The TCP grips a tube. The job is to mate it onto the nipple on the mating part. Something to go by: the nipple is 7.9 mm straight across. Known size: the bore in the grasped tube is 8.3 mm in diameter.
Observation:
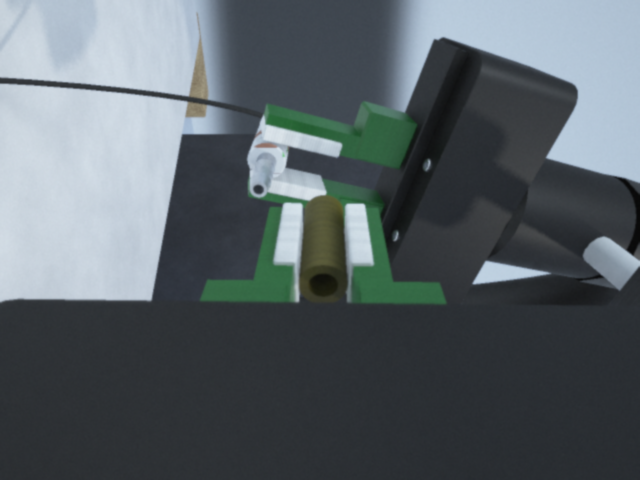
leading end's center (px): (323,211)
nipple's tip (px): (258,189)
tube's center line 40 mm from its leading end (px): (323,281)
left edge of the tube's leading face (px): (304,208)
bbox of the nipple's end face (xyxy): [249, 181, 267, 197]
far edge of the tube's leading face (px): (320,228)
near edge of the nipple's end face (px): (259,181)
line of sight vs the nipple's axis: 28 degrees
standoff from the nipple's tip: 3.6 mm
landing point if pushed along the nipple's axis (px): (324,206)
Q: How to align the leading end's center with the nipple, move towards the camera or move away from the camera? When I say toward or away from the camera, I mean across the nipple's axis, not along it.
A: towards
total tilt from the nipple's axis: 0 degrees
